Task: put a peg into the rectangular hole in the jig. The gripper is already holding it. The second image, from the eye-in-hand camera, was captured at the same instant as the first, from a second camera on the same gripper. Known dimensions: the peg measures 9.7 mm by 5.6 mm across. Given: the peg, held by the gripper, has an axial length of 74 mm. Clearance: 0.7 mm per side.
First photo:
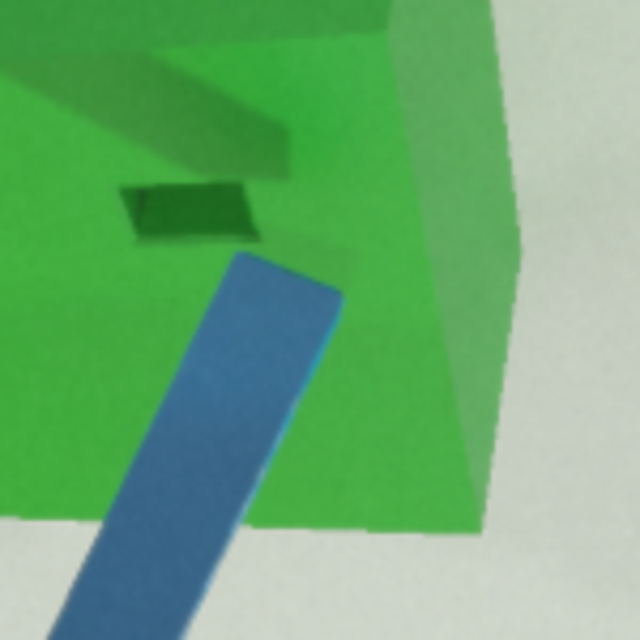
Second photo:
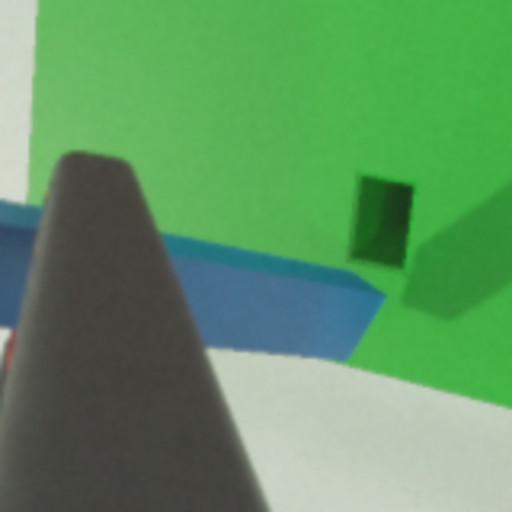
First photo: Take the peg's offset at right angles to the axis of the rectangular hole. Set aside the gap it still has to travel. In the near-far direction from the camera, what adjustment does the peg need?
Move it farther from the camera.
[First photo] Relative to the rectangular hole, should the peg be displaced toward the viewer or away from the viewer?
Away from the viewer
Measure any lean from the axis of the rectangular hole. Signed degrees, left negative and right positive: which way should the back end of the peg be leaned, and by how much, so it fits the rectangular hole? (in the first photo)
+13°
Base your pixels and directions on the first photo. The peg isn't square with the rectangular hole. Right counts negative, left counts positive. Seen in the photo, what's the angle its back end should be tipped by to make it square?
-13°
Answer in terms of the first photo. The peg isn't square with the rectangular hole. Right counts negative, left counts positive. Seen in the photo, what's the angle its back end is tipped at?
13°
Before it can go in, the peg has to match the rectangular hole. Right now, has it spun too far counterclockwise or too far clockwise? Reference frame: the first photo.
clockwise
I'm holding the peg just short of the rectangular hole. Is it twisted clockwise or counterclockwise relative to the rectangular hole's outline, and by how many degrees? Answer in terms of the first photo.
Clockwise, 19 degrees.
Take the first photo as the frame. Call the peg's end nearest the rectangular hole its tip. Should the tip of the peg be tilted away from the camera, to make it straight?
Yes
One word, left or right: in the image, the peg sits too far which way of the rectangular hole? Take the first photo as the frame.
right
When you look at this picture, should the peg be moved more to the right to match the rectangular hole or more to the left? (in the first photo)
left
